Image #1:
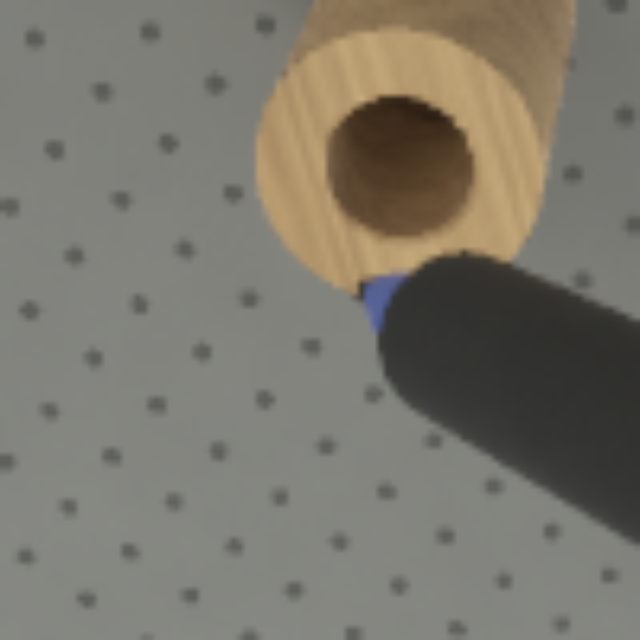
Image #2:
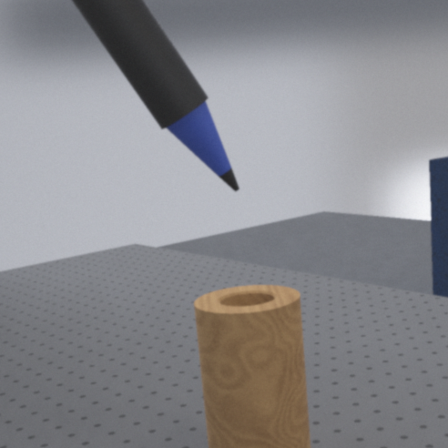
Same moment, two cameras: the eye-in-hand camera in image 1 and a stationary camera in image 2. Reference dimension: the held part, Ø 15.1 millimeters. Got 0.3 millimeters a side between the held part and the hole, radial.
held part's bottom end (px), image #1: (363,286)
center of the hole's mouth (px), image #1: (399,169)
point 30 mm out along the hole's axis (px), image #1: (363,282)
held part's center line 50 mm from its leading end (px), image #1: (577,398)
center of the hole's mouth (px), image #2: (247,298)
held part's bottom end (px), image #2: (237,190)
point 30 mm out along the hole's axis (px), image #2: (238,193)
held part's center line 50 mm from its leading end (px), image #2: (128,29)
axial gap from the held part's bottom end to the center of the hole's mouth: 31 mm
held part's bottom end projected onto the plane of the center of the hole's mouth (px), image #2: (246,298)
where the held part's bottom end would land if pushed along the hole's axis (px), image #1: (401,170)
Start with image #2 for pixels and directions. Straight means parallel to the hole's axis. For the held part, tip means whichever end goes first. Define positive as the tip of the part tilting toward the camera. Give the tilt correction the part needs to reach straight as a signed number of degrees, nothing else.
6
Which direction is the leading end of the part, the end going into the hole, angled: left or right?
right
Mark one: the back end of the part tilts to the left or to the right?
left
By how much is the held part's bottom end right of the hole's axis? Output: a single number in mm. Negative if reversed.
0
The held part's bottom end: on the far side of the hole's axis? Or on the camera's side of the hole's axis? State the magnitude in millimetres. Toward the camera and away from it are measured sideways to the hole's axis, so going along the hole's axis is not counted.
0 mm
